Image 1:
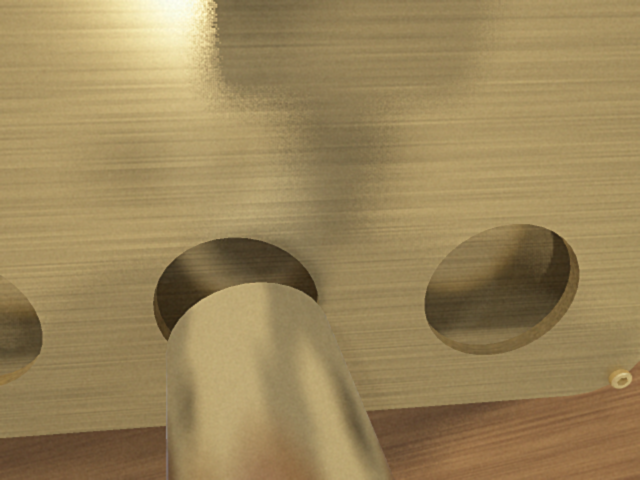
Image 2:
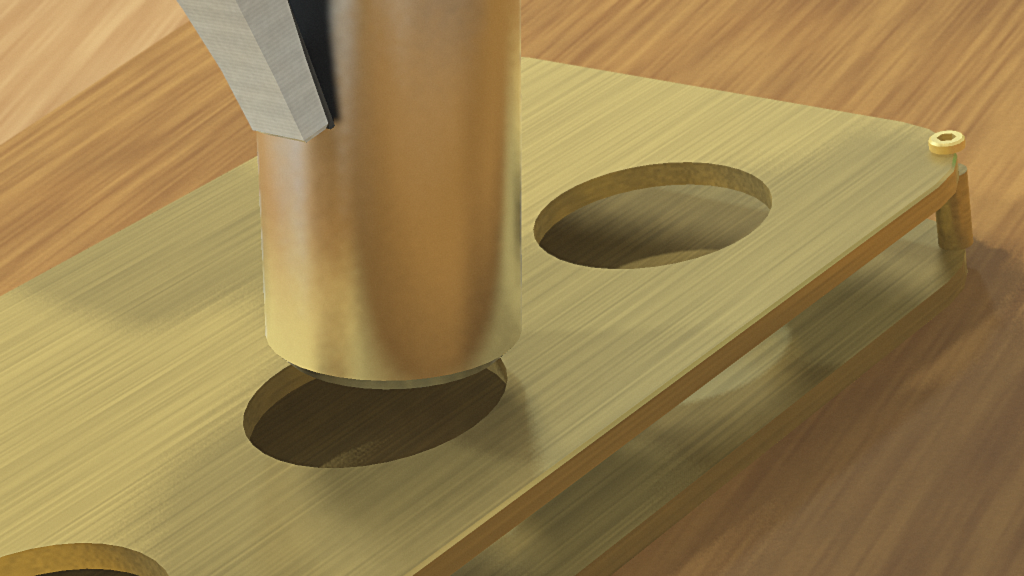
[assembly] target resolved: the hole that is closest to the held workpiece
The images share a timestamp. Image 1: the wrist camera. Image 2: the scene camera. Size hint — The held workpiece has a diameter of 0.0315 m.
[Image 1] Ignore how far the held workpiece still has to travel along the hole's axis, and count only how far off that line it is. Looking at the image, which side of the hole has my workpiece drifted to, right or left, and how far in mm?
Right, 2.8 mm

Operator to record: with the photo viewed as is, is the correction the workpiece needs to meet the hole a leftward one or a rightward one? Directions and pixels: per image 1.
Leftward

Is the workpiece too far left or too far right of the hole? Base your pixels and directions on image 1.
right

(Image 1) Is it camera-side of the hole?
No.

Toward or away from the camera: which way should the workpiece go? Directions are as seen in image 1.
Toward the camera

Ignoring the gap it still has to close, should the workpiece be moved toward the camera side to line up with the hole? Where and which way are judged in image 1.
Yes

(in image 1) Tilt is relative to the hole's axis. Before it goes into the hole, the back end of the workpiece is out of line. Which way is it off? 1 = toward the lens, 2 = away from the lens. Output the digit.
2

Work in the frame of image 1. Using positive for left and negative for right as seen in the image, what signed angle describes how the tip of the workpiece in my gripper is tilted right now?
10°
